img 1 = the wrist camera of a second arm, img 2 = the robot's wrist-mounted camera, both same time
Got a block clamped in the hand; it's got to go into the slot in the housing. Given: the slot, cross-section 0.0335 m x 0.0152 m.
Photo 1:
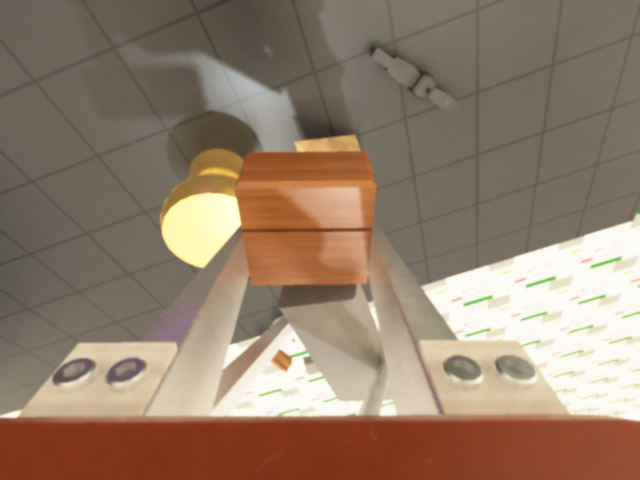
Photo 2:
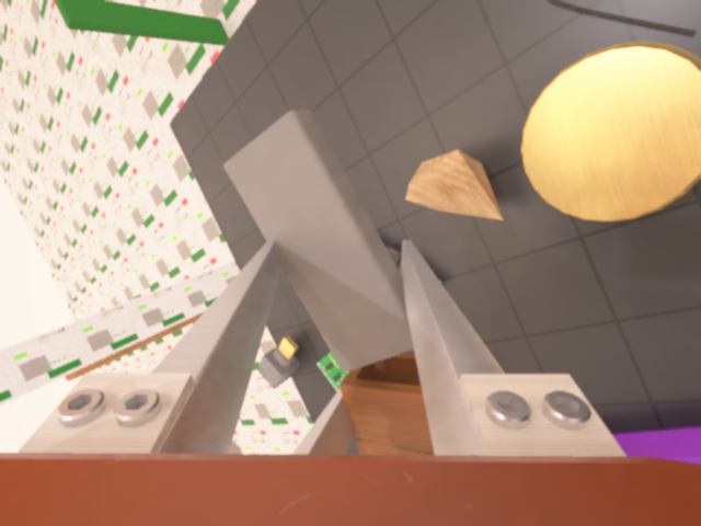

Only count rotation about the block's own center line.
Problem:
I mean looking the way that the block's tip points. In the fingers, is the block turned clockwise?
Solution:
yes
